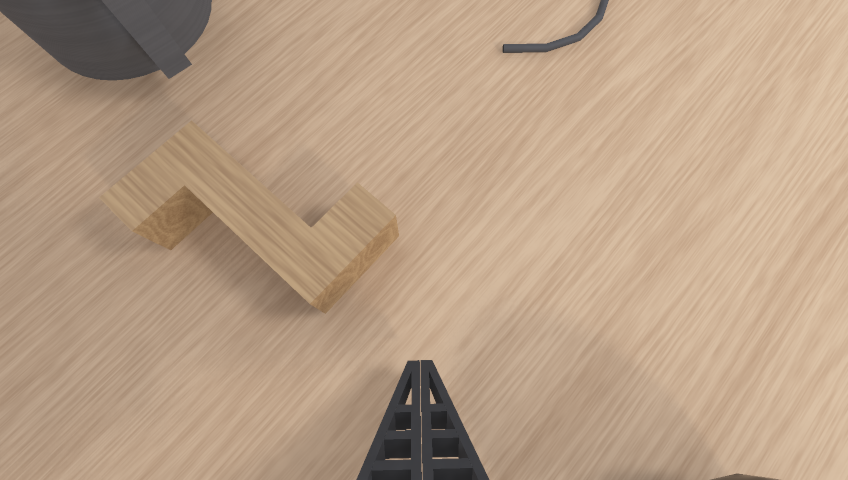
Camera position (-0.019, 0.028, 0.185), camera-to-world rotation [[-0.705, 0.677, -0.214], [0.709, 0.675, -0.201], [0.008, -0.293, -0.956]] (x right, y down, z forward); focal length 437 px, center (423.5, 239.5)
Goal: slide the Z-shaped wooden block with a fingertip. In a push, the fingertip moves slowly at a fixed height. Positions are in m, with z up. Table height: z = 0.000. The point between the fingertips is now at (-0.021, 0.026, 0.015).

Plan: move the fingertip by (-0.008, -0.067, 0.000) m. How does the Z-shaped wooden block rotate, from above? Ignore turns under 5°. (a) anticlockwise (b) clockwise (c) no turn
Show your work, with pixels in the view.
The push goes from (420, 367) to (317, 232).
In the view, it goes mostly up.
The center of mass is at (259, 218).
The push's line passes right of the center of mass.
Pushing up, right of the center of mass, turns it counterclockwise.
Answer: a

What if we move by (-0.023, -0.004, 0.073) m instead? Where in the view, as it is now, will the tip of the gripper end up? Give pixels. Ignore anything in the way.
(479, 273)

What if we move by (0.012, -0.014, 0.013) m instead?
(366, 363)

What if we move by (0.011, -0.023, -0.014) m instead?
(363, 346)

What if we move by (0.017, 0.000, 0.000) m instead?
(387, 401)
